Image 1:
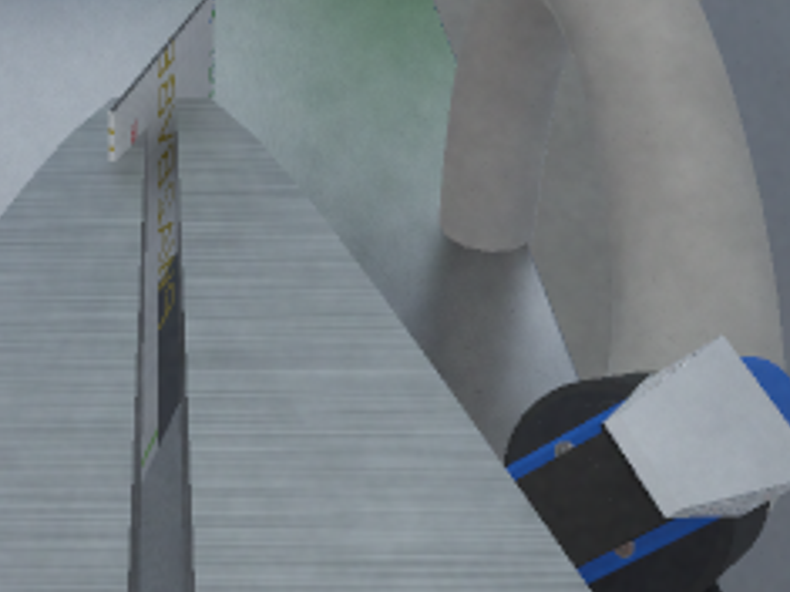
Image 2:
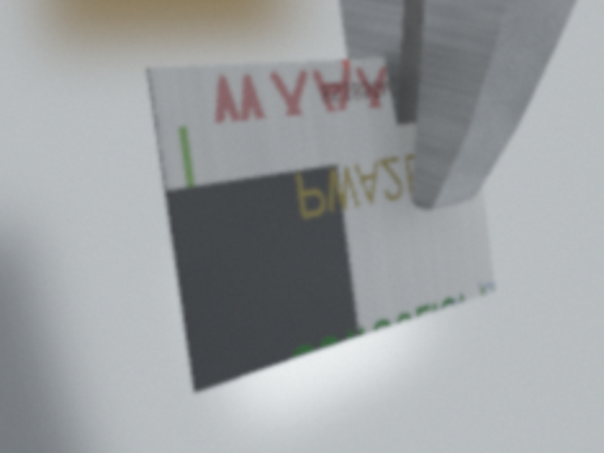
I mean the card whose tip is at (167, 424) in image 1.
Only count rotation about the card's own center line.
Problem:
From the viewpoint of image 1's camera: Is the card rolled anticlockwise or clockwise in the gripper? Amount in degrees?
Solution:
19 degrees clockwise
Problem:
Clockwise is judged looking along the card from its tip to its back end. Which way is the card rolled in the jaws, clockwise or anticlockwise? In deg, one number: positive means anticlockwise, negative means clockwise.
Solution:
+19
